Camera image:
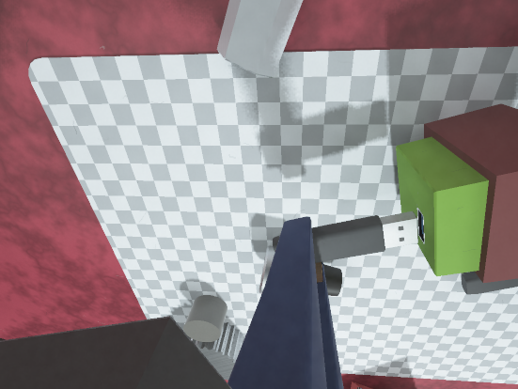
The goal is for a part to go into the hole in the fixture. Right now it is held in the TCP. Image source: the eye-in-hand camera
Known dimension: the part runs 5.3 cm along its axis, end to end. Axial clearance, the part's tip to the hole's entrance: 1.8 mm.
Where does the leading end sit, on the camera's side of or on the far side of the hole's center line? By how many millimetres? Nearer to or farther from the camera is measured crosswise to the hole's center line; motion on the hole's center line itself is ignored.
0 mm

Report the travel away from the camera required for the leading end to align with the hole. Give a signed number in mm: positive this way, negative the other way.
0

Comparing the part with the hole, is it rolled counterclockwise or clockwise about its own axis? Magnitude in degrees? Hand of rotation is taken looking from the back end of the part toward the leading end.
0.0 degrees

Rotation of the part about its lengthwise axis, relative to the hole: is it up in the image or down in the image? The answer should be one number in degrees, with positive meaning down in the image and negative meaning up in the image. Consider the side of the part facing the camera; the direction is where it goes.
0.0
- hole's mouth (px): x=420, y=225
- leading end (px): x=415, y=227
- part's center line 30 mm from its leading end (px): x=334, y=241
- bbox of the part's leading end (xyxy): [412, 210, 418, 243]
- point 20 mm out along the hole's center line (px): x=364, y=236
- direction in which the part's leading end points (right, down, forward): [0.95, -0.21, -0.21]
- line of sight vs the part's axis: 76.6 degrees
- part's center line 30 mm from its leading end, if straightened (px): x=334, y=242
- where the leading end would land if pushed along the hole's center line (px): x=421, y=226
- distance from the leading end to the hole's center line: 0 mm
